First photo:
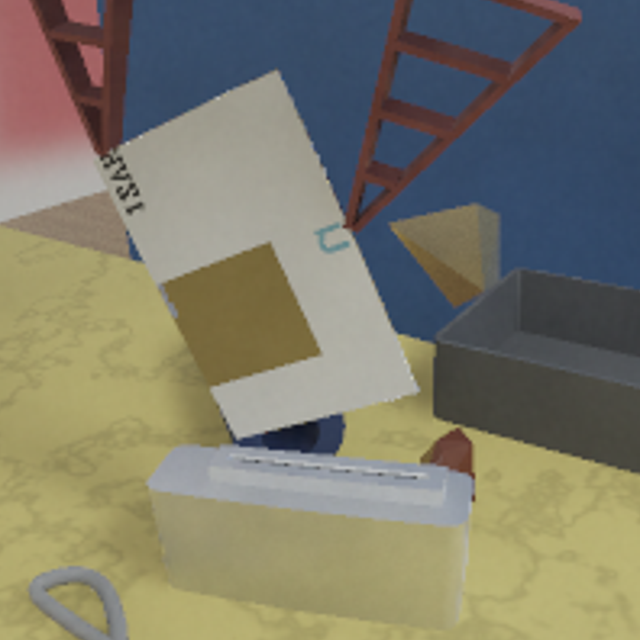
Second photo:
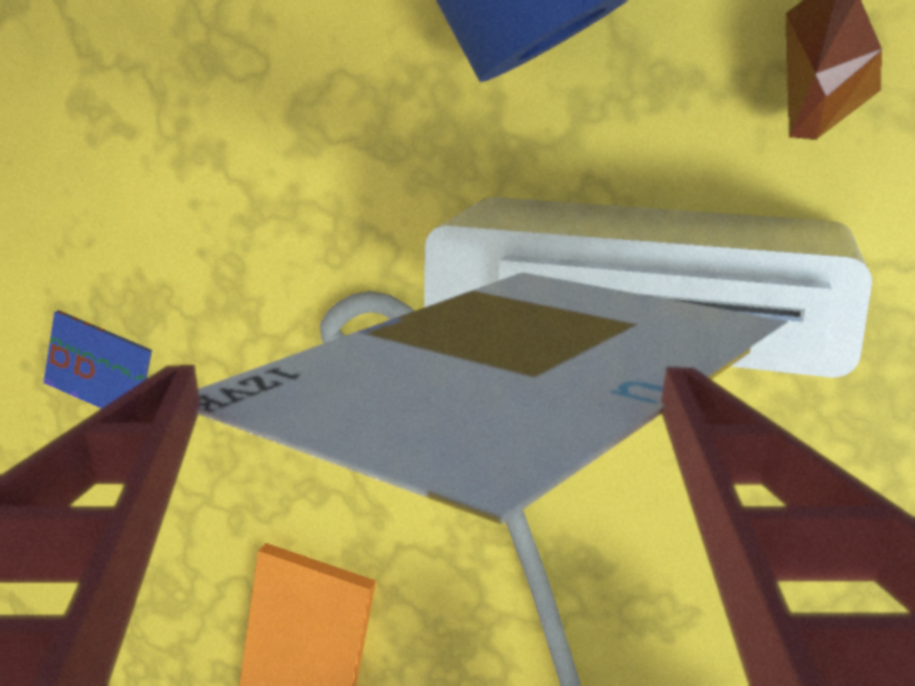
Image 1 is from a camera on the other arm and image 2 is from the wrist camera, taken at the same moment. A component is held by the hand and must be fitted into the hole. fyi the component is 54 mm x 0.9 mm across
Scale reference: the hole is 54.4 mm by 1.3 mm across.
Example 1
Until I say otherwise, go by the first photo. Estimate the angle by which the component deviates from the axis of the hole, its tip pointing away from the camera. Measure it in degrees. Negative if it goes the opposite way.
-5
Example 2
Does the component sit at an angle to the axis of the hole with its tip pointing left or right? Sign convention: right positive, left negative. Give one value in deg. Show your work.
Tip at (323, 417)
50 mm back along its center line: (242, 248)
If it were straight, that would be at (312, 235)
The difference has a component of 71.7 px left
At about 4.15 px/mm, that's 71.7 / 4.15 = 17.3 mm
Its tail end leans asin(17.3 / 50) = 20° that way, so its tip points right
So: 20
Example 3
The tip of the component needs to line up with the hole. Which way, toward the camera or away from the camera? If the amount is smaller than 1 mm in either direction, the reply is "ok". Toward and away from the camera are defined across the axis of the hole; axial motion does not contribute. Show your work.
The first photo: tip at (323, 417), hole at (326, 467)
The second photo: tip at (644, 296), hole at (656, 301)
Let g be the gap along the axis, d the offset away from the first photo's camera, and s the offset to the right in the first photo
s ≈ 0.0 mm
In the first photo it looks 13.3 mm out along the axis: 0.83 g + 0.56 d = 13.3
In the second photo it looks -0.1 mm out along the axis: 0.27 g - 0.83 d - 0.49 s = -0.1
Solving: g = 13.1 mm, d = 4.4 mm
So: toward
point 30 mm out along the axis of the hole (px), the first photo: (320, 367)
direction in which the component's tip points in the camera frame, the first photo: [0.41, 0.85, 0.32]
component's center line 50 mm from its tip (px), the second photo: (488, 371)
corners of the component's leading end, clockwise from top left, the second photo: (528, 272), (781, 319), (781, 324), (528, 277)
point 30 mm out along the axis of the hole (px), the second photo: (639, 346)
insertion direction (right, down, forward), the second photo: [0.28, -0.29, 0.91]
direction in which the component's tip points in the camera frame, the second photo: [0.60, -0.25, 0.76]
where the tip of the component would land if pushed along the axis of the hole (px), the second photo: (652, 280)
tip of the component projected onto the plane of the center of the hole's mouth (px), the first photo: (325, 457)
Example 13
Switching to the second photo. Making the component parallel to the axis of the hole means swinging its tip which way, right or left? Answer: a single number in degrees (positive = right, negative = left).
-20
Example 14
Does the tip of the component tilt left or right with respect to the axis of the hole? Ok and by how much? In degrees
right, 20 degrees
